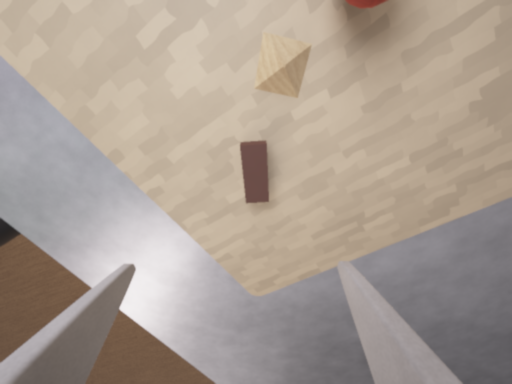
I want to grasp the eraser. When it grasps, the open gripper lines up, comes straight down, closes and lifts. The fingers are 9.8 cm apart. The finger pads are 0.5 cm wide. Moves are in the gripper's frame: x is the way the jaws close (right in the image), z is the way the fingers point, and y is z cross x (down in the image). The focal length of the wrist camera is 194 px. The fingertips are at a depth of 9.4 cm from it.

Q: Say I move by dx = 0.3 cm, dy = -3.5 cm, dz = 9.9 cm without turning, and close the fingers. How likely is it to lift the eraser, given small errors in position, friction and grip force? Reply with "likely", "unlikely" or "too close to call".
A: too close to call
